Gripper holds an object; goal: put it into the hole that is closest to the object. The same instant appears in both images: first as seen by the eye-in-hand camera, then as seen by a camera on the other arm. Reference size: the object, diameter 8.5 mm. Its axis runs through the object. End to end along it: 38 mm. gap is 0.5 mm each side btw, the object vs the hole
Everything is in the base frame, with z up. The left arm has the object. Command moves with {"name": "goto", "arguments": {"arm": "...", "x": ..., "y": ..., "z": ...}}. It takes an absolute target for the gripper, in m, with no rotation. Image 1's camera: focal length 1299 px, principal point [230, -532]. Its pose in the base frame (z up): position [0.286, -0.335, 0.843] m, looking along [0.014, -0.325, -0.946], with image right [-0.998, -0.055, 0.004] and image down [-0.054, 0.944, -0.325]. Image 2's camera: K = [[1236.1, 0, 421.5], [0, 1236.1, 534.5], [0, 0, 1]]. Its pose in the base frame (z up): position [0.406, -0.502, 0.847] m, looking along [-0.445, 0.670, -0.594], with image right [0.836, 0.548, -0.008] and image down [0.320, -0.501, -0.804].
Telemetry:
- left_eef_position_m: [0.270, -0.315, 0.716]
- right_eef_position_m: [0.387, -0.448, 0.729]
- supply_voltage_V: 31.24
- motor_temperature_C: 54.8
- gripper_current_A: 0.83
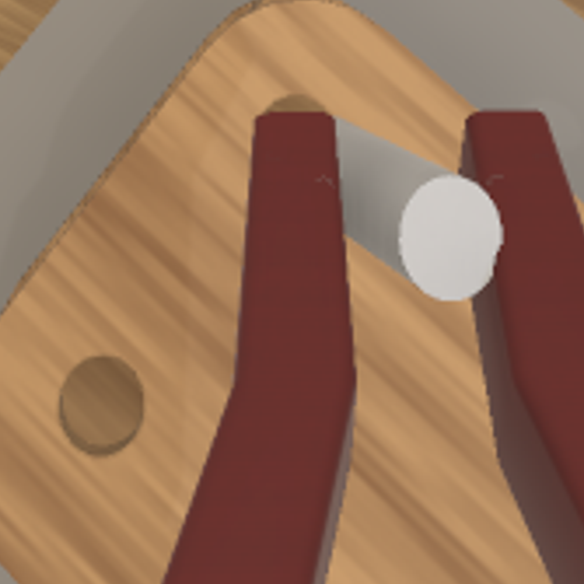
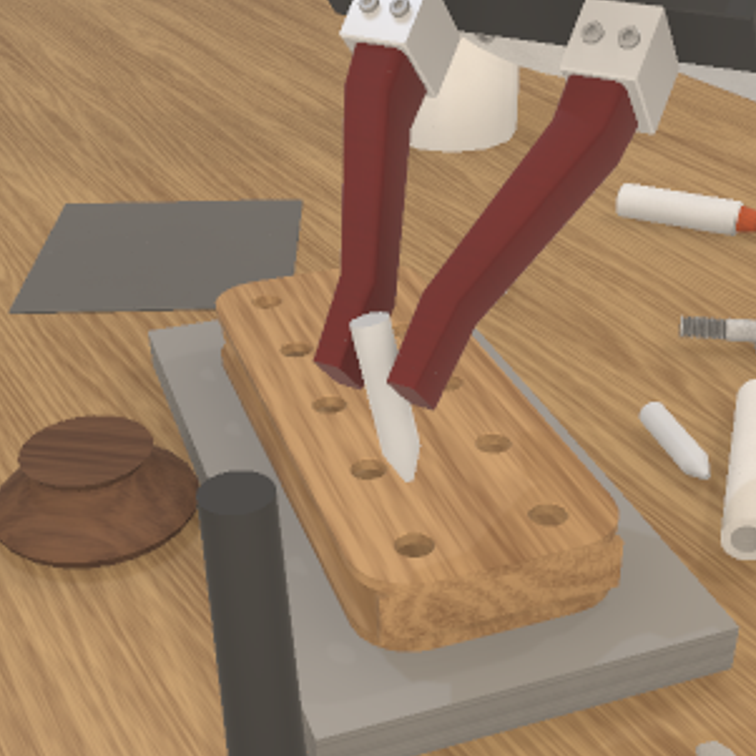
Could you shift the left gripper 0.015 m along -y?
{"name": "goto", "arguments": {"arm": "left", "x": 0.270, "y": -0.330, "z": 0.716}}
